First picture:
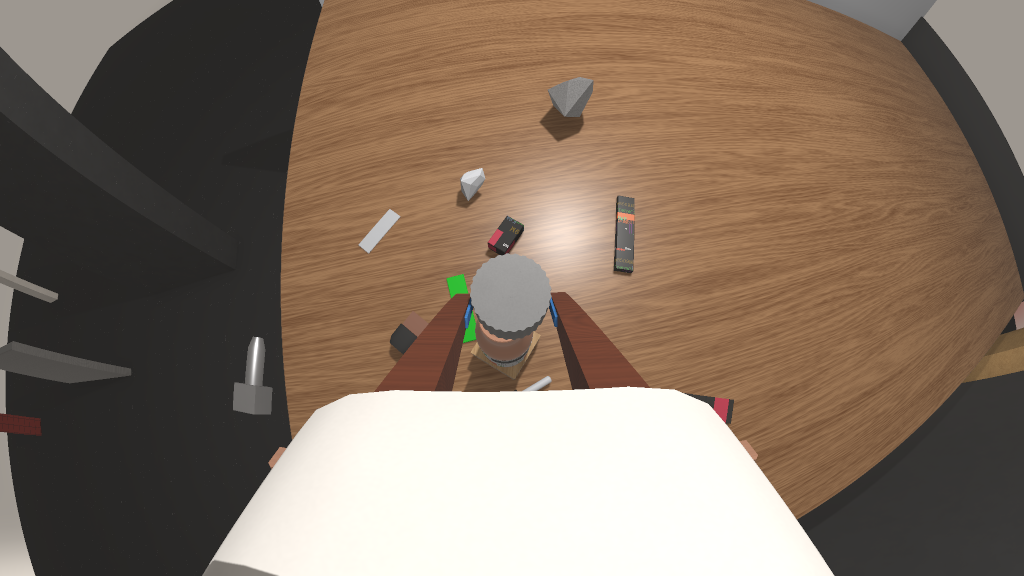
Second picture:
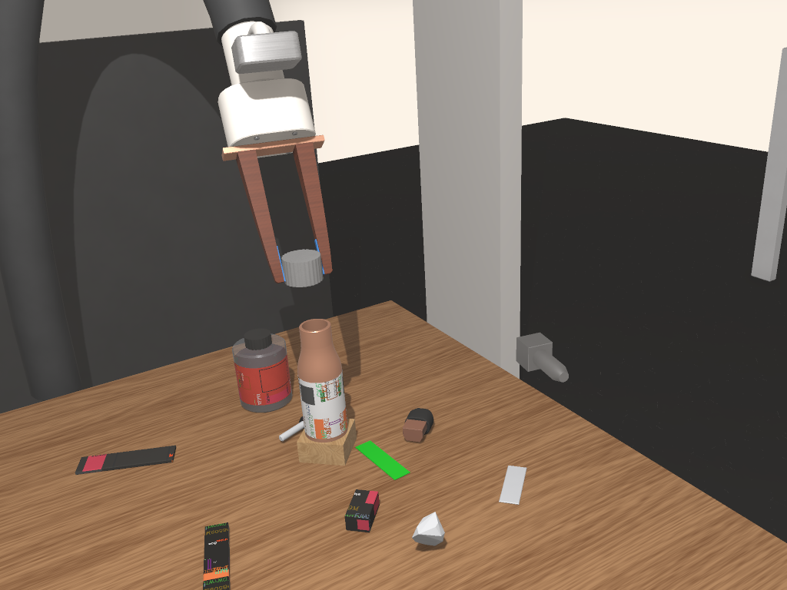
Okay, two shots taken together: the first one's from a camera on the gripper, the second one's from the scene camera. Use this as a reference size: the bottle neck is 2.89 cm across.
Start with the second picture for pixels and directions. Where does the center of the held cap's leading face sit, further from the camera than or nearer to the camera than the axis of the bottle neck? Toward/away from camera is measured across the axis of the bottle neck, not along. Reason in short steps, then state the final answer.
Lower end at [303, 279], bottle neck at [314, 325]
Gap along the axis ≈ 44.4 mm
Pushed straight on, it lands at [308, 325]
Its miss has a component of 0.5 px further from the camera
Scale that way ≈ 0.46 px/mm
Offset = 0.5 / 0.46 = 1.1 mm
Answer: further
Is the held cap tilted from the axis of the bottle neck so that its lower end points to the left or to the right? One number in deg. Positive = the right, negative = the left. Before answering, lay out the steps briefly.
Lower end at [303, 279]
20 mm back along its center line: [301, 258]
If it were straight, that would be at [301, 258]
The difference has a component of 0.0 px to the left
At about 1.15 px/mm, that's 0.0 / 1.15 = 0.0 mm
Its rear end leans asin(0.0 / 20) = 0° that way
Answer: 0
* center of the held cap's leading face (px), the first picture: [510, 304]
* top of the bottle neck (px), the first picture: [502, 318]
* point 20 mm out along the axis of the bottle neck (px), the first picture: [501, 311]
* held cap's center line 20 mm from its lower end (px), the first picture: [510, 293]
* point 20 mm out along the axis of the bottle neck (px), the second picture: [312, 304]
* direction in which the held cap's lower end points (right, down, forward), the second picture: [0.06, 0.92, 0.39]
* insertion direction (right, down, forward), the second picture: [0.06, 0.92, 0.39]
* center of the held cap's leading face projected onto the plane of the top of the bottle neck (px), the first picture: [511, 322]
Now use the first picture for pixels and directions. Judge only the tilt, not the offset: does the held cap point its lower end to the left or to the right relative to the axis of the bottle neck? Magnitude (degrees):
0°
